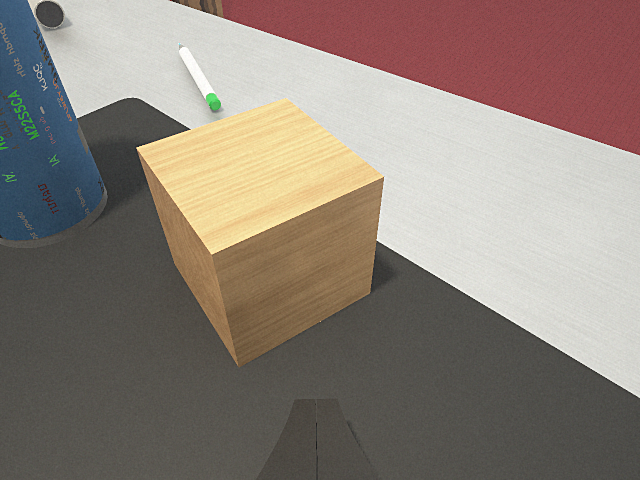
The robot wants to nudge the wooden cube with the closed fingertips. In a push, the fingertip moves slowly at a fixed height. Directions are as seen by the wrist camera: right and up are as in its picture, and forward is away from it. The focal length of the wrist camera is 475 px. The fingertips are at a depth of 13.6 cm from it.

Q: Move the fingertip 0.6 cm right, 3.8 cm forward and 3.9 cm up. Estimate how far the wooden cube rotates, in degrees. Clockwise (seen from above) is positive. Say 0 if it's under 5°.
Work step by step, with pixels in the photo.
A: The push goes from [316, 418] to [332, 272].
In the photo, it goes mostly up.
The center of mass is at [263, 226]. Projected to the push's height, it's at [266, 252].
The push's line passes right of the center of mass.
Pushing up, right of the center of mass, turns it counterclockwise.
Answer: -16

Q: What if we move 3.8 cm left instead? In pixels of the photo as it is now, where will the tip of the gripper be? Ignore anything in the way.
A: [185, 418]

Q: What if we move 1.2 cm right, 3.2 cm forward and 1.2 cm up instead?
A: [349, 350]
